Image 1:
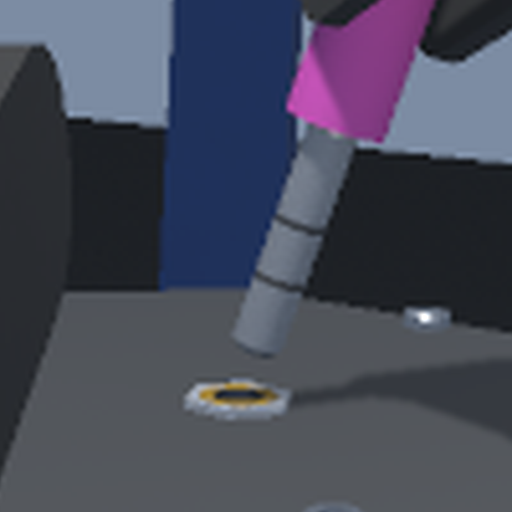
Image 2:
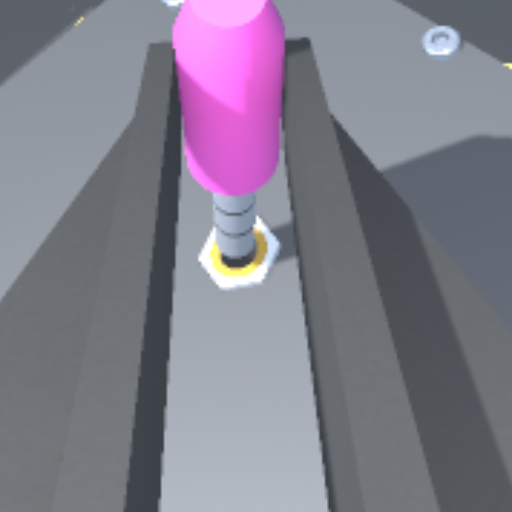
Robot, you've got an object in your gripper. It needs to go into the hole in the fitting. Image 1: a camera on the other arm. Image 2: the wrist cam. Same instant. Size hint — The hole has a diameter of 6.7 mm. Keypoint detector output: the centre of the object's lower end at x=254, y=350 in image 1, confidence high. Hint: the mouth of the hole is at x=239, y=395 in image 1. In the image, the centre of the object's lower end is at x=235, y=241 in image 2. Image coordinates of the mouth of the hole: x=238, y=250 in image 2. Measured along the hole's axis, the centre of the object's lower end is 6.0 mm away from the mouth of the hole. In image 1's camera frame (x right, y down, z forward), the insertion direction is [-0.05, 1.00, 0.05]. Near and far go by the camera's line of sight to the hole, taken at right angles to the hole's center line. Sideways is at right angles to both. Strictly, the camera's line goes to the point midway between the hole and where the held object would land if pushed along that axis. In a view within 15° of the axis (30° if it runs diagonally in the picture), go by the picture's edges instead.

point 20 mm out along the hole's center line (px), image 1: x=246, y=236
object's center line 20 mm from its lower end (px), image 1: x=308, y=199
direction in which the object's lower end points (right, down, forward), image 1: [-0.34, 0.94, 0.05]
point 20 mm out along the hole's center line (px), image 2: x=202, y=188
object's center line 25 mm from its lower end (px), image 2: x=233, y=169
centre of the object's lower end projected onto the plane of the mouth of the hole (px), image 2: x=245, y=259
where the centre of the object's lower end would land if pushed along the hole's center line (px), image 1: x=252, y=398

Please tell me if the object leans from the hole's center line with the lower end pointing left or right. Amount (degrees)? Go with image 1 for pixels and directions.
16 degrees left

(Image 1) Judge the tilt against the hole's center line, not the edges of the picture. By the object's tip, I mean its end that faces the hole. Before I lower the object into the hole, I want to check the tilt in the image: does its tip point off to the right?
No

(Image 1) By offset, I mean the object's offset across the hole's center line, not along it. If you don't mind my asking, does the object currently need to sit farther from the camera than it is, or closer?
farther

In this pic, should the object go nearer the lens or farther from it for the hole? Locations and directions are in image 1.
Farther

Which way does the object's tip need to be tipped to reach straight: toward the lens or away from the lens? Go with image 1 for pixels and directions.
Toward the lens, by 2°.

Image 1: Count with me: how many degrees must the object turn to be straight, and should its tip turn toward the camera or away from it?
2 degrees, toward the camera.

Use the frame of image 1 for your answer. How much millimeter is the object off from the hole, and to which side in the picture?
1.6 mm to the right

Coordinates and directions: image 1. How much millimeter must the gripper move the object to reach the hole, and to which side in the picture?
1.6 mm to the left
